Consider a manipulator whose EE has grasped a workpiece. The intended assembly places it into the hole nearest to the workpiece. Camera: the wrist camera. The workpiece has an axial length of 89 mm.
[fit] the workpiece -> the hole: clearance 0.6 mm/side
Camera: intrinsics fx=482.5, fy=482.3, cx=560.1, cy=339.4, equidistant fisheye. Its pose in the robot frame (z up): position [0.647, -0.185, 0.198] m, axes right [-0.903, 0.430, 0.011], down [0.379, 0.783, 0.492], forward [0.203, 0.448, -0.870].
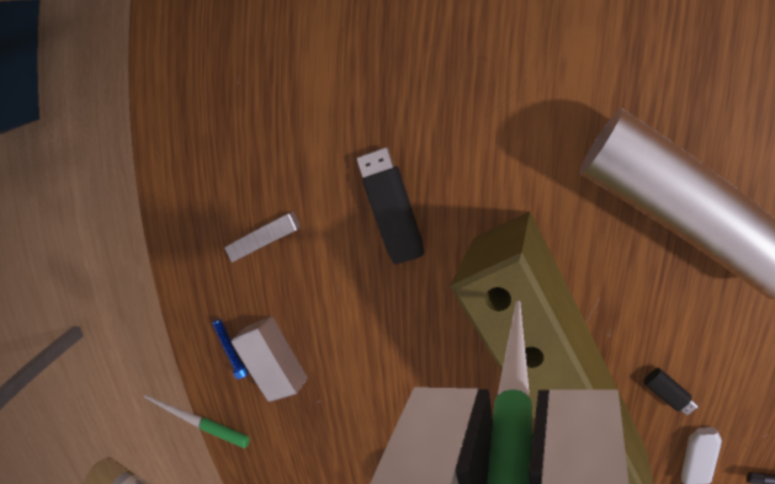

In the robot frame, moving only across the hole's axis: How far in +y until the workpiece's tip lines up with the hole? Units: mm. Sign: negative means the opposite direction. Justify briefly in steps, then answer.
Move right ≈ -6.5 mm, along [-0.78, 0.63, 0.00]
Move away from the camera ≈ 2.2 mm, along [0.63, 0.78, 0.00]
y: -6.5 × 0.63 + 2.2 × 0.78 = -2.4 mm
Final answer: -2.4
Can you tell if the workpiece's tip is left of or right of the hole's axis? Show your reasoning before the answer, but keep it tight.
Tip at [517, 302], hole at [498, 299]
Gap along the axis ≈ 4.2 mm
Pushed straight in, it lands at [518, 297]
Its miss has a component of 19.8 px right
Scale that way ≈ 3.05 px/mm
Offset = 19.8 / 3.05 = 6.5 mm
Final answer: right
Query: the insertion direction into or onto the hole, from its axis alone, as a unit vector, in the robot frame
[0.00, 0.00, -1.00]
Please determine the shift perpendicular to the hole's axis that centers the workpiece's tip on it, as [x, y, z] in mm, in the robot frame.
[6.4, -2.4, 0.0]
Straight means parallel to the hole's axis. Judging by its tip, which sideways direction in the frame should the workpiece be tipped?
Right
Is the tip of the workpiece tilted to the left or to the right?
The tip is tilted to the left.
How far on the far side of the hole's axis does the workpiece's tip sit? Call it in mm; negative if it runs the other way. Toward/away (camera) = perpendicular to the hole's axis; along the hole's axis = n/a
-2.2
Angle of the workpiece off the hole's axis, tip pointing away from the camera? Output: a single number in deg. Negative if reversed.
1
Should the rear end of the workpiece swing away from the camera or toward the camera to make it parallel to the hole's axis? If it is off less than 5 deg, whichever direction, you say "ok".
ok
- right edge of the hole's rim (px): [511, 301]
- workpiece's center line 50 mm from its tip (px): [513, 395]
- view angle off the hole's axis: 25 deg
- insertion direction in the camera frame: [-0.01, -0.49, 0.87]
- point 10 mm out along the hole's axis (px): [494, 312]
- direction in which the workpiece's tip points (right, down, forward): [-0.06, -0.49, 0.87]
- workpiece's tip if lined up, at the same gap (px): [496, 304]
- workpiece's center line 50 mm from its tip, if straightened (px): [503, 395]
